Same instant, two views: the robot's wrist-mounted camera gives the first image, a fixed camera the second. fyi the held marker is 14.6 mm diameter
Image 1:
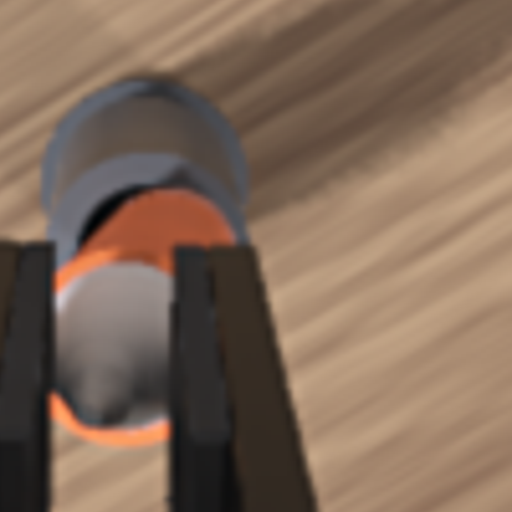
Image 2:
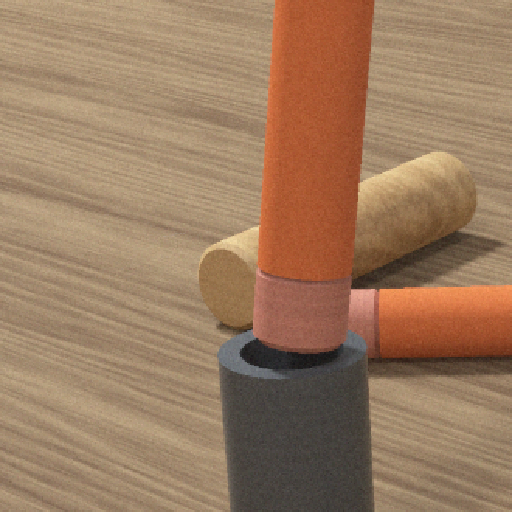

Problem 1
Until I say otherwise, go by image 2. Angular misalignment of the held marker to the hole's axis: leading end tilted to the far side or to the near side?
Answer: Near side
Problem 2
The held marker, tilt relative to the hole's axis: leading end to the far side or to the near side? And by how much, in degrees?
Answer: Near side, 5°
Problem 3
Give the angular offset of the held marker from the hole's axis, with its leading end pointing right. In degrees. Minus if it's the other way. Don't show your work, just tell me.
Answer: -8
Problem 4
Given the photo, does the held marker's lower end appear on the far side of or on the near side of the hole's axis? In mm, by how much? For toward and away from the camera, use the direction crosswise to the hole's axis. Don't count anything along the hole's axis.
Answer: Near side, 2 mm
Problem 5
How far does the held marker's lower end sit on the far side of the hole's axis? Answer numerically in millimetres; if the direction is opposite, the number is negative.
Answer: -2
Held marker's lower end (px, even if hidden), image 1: [171, 253]
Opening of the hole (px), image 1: [147, 254]
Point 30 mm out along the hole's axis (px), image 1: [150, 323]
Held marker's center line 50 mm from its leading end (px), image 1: [148, 299]
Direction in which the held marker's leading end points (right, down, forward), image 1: [0.07, -0.04, 1.00]
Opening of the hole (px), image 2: [292, 350]
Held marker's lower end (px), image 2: [299, 341]
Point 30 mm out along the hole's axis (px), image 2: [280, 165]
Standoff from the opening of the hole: 2 mm
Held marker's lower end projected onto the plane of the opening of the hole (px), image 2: [300, 355]
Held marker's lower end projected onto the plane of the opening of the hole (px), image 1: [170, 248]
